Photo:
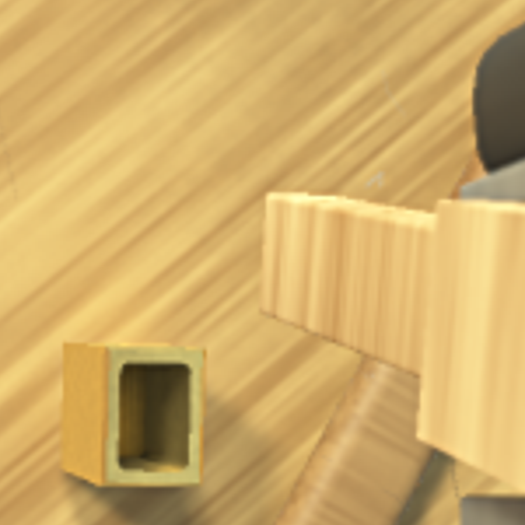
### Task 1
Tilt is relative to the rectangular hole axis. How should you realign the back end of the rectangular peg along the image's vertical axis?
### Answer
Tilt it up
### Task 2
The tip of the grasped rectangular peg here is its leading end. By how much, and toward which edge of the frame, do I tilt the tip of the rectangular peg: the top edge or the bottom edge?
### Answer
7° toward the bottom edge
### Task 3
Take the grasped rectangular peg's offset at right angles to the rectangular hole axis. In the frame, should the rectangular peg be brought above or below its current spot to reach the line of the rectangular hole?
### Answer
Below
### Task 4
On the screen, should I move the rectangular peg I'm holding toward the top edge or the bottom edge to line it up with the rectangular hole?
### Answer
bottom
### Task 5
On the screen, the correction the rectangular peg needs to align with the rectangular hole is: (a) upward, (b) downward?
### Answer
(b) downward
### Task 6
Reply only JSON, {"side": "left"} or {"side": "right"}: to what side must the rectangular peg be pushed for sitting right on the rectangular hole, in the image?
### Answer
{"side": "left"}
